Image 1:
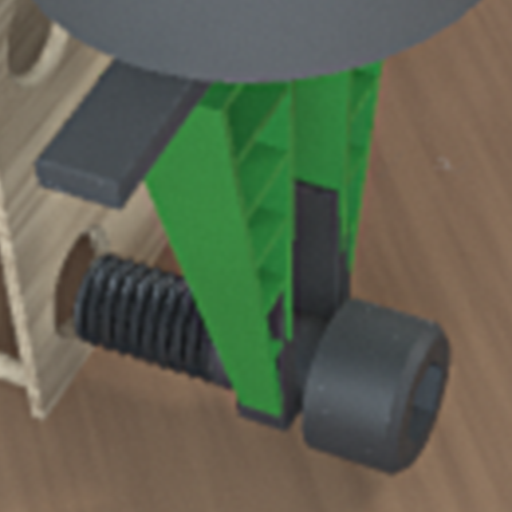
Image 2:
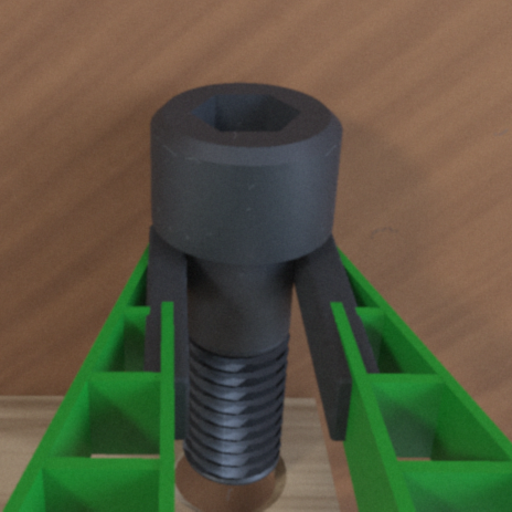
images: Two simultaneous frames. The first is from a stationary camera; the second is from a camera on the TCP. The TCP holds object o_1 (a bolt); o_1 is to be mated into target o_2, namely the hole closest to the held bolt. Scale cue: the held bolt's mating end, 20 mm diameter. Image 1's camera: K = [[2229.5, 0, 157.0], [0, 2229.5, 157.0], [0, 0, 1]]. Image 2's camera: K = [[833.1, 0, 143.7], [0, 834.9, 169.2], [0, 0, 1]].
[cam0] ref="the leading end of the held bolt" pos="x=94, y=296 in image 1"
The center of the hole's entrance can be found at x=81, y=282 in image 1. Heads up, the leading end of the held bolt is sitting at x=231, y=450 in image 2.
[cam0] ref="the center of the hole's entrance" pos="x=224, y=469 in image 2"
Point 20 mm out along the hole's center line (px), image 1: x=167, y=309
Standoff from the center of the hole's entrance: 3.5 mm
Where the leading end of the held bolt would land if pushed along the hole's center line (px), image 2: x=230, y=462
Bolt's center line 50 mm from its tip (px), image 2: x=240, y=235
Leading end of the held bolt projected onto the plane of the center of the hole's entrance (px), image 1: x=79, y=291
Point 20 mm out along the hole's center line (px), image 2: x=227, y=391

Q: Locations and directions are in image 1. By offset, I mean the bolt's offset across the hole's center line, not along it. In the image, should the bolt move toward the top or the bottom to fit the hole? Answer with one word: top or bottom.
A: top
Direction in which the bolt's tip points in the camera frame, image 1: [-0.89, -0.26, 0.39]

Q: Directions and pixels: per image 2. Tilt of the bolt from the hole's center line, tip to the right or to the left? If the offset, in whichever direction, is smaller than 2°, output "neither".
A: neither
